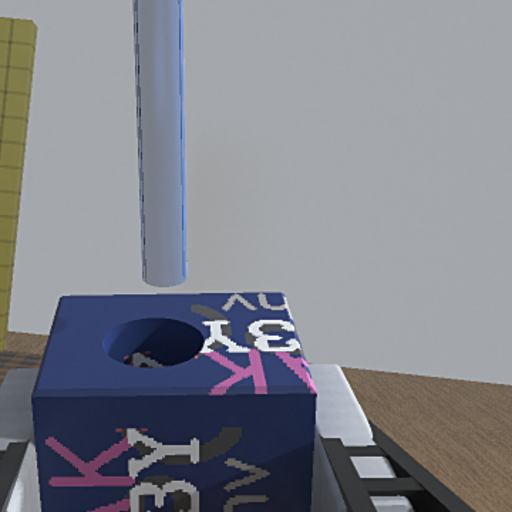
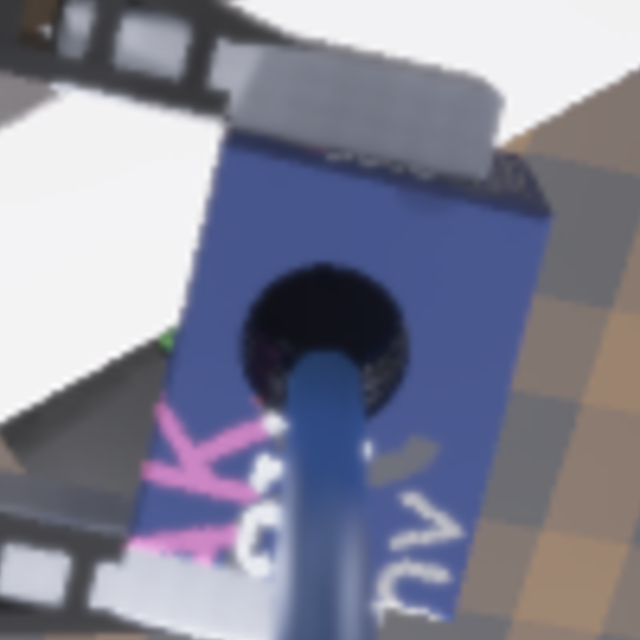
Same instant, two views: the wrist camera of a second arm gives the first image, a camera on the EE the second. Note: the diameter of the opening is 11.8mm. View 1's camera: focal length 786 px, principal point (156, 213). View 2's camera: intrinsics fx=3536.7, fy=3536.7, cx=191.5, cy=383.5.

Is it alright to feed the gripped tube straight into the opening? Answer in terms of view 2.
Yes. It's lined up and straight, so guide it straight in.
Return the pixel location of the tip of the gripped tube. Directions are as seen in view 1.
(164, 277)
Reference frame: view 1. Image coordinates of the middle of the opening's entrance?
(153, 341)
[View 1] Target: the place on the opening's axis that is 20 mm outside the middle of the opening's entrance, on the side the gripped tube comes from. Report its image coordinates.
(149, 175)
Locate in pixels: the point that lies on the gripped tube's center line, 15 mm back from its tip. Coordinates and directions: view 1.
(161, 148)
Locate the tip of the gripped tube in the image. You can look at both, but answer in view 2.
(325, 387)
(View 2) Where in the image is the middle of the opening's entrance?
(324, 347)
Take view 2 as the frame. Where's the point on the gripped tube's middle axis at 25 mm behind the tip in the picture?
(324, 455)
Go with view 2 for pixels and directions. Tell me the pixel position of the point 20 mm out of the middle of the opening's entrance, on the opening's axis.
(324, 396)
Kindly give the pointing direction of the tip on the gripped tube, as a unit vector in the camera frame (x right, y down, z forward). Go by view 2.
[0.04, -0.16, 0.99]
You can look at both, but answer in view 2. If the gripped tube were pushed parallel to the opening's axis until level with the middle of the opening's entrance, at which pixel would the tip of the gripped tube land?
(325, 369)
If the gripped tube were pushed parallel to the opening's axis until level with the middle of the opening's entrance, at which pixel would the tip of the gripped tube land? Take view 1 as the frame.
(165, 339)
